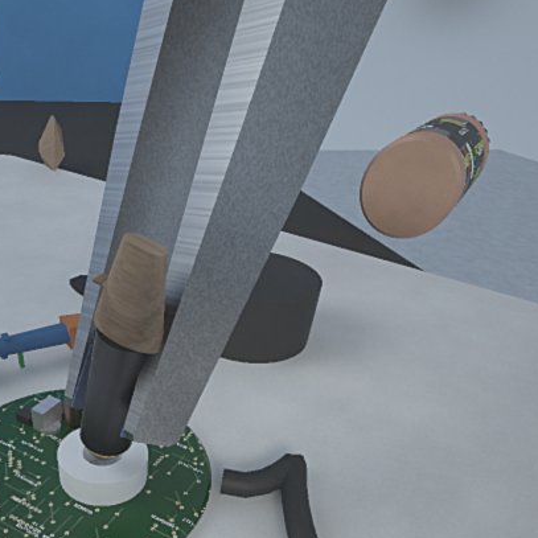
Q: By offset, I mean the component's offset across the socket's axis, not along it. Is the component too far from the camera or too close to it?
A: Too close to the camera, by 5 mm.

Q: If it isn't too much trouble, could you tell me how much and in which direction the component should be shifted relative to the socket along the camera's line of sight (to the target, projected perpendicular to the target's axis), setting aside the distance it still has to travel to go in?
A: 5 mm away from the camera

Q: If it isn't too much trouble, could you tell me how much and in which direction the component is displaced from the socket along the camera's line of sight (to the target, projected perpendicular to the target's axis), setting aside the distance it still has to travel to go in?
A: 5 mm toward the camera

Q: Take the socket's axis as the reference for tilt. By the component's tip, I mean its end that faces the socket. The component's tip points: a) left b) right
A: a

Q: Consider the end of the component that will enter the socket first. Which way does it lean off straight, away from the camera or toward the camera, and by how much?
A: Away from the camera, 8.0°
